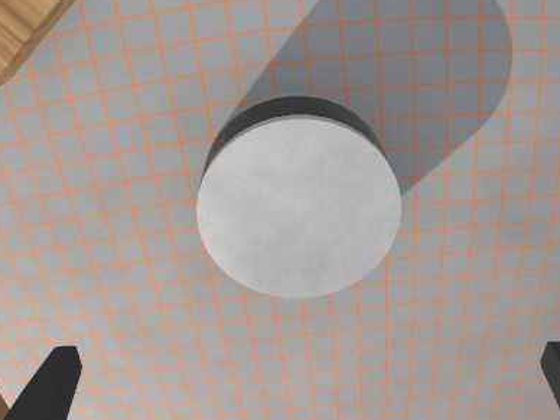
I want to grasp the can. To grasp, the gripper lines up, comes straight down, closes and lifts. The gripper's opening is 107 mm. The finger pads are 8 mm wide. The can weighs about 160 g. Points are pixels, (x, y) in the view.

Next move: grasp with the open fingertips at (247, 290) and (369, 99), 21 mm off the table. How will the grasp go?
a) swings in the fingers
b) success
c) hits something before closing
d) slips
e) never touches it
b
